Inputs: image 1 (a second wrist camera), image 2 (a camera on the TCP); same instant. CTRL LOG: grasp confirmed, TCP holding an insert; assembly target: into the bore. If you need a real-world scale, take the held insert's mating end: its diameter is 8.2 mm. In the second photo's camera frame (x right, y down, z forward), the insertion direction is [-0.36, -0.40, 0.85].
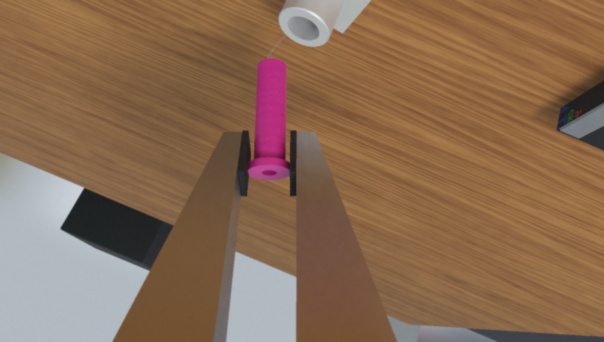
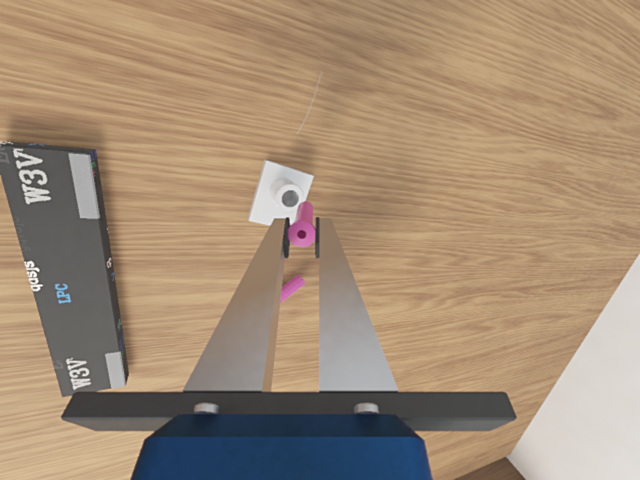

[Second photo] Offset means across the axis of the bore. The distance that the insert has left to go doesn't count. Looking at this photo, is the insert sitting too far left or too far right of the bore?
It's sitting too far right.

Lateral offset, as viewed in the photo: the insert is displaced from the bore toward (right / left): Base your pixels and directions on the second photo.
Right

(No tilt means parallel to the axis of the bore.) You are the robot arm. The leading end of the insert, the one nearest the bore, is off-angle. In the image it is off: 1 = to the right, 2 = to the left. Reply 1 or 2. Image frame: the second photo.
1

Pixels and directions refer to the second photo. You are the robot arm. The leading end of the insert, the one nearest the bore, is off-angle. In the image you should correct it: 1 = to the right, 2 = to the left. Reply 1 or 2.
2

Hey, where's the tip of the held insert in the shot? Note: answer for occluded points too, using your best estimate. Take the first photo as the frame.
[271, 67]

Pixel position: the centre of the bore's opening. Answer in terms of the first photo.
[303, 28]

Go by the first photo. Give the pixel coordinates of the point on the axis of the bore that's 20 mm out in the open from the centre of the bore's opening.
[277, 83]

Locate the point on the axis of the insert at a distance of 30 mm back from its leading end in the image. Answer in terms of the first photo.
[269, 167]

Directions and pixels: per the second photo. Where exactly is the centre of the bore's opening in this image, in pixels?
[290, 198]

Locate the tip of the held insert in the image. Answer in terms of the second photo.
[305, 209]

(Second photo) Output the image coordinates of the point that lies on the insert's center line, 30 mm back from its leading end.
[302, 233]

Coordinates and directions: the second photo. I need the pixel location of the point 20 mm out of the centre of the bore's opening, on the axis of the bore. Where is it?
[301, 210]

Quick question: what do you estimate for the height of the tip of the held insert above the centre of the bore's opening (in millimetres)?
16.1 mm

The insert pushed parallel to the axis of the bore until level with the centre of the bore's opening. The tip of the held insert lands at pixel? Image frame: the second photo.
[296, 200]

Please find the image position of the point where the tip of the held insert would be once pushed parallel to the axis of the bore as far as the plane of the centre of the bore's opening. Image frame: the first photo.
[292, 23]
